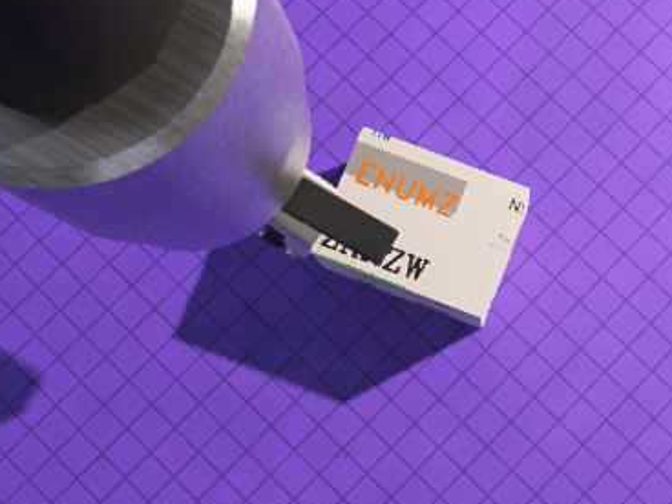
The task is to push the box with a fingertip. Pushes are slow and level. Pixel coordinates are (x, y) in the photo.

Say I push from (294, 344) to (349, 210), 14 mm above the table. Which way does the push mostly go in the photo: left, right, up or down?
up

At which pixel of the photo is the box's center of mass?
(424, 230)

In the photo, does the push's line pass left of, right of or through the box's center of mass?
Left of it

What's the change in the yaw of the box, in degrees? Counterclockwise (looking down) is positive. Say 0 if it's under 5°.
-33
